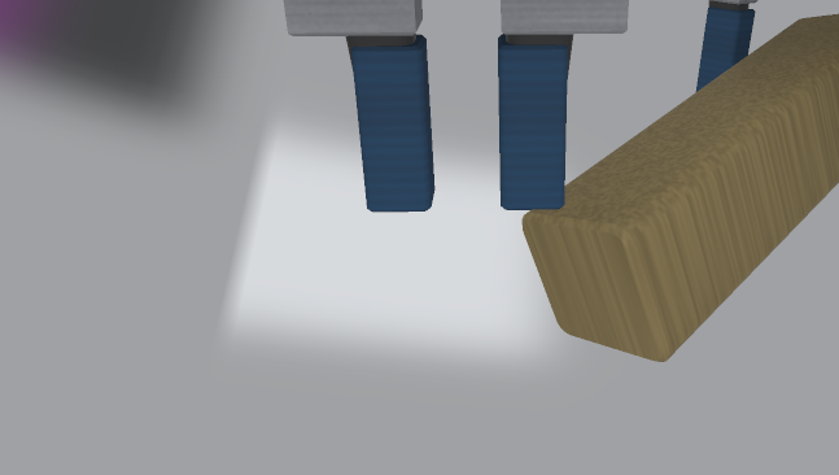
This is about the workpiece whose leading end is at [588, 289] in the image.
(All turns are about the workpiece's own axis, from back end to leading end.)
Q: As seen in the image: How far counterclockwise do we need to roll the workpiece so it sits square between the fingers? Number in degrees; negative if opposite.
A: -15
